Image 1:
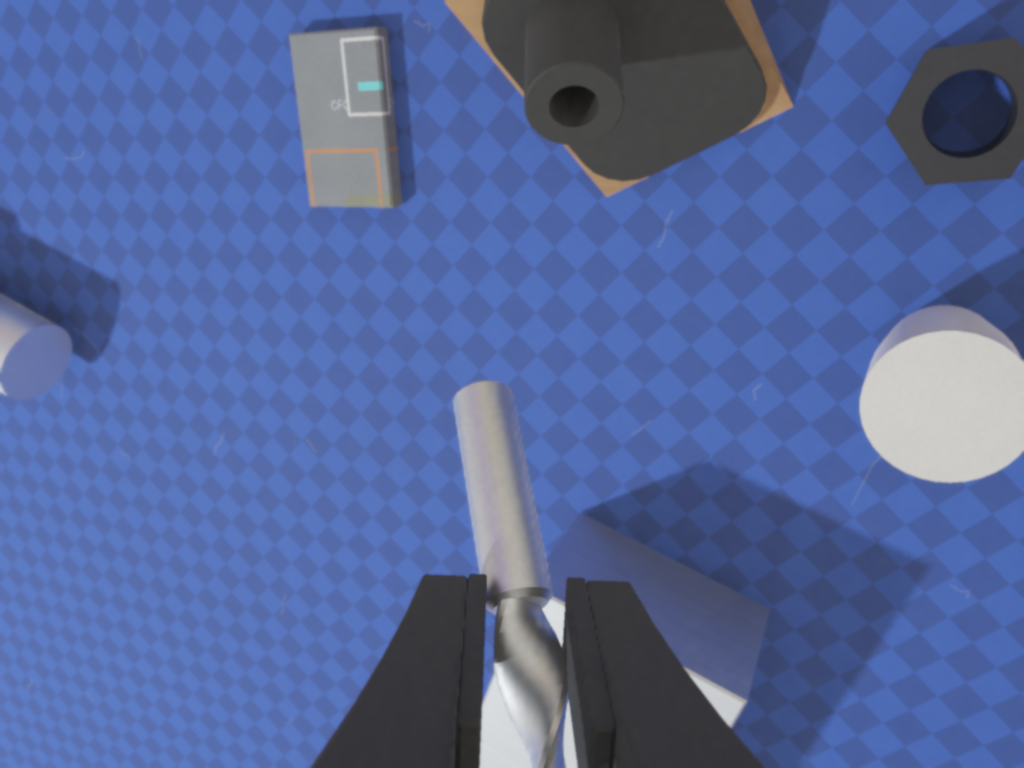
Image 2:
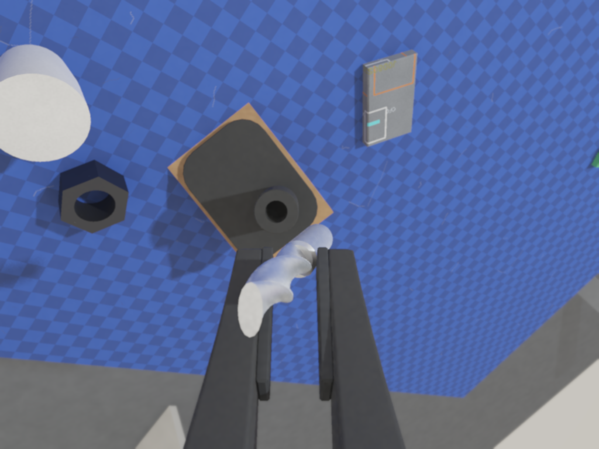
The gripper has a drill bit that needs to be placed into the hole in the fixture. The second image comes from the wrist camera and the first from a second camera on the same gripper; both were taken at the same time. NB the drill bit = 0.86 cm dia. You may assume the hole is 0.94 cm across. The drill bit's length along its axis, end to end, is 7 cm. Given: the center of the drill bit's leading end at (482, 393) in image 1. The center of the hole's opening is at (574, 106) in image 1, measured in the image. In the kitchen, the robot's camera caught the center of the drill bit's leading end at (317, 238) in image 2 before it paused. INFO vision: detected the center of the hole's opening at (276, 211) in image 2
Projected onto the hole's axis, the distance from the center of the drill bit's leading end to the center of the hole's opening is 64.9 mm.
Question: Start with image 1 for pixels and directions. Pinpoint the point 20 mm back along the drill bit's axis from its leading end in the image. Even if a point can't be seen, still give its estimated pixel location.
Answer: (505, 521)

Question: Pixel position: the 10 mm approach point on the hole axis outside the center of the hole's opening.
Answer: (575, 142)

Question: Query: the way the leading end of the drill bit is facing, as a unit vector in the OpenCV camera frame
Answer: [-0.17, -0.82, 0.54]

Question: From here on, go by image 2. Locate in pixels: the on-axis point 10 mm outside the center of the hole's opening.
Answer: (275, 214)

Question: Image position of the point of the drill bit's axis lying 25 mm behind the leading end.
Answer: (302, 254)

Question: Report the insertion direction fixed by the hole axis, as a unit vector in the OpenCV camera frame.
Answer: [-0.01, -0.14, 0.99]

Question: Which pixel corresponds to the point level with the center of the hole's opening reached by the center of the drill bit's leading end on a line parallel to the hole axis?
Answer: (311, 212)

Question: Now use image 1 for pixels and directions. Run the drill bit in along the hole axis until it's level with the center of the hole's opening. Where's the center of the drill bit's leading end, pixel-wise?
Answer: (496, 101)

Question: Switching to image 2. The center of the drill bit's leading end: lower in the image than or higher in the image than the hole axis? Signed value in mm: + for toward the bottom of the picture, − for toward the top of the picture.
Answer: +0.3

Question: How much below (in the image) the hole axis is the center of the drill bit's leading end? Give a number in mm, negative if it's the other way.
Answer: +0.3

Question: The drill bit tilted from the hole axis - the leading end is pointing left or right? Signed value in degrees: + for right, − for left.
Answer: +11

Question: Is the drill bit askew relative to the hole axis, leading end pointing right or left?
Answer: Right

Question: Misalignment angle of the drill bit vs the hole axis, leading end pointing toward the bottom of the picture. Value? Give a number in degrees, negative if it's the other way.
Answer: +1
